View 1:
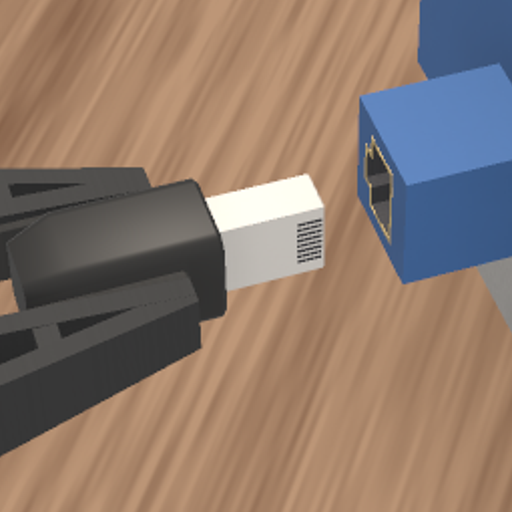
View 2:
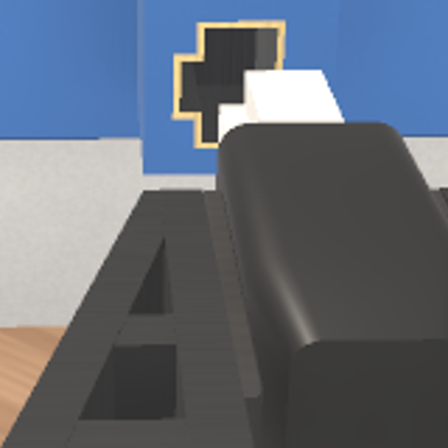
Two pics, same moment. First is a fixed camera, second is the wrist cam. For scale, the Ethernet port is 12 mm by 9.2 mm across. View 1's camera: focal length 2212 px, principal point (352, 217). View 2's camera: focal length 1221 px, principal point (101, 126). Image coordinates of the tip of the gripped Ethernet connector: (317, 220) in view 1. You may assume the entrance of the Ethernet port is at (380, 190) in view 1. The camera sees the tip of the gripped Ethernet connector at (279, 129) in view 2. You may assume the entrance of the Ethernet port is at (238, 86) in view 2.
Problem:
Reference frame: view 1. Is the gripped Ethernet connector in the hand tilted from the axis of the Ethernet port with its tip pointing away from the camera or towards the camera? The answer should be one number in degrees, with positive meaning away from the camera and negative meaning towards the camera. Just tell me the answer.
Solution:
0

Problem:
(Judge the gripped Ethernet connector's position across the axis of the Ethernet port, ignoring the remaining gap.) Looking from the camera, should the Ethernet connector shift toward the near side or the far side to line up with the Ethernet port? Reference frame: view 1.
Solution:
Far side

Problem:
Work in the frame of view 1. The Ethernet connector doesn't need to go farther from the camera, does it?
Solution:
Yes, it does.

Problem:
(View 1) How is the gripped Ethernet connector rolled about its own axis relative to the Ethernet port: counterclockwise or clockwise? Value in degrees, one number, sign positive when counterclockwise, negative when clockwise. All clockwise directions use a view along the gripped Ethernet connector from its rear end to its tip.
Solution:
0

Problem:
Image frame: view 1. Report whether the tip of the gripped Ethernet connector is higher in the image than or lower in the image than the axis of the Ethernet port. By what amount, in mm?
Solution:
1.9 mm lower

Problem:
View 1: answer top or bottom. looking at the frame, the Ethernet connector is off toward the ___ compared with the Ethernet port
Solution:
bottom
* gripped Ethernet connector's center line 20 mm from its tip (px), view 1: (175, 255)
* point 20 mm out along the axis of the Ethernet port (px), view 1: (242, 224)
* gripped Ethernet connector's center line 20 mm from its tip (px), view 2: (315, 240)
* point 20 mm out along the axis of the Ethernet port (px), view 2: (264, 179)
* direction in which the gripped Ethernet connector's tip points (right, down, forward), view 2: [0.00, -0.41, 0.91]
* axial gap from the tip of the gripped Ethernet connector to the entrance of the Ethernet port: 10.2 mm
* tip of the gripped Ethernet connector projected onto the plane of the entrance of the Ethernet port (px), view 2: (265, 86)
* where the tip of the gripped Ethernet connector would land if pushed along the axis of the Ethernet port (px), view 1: (387, 203)
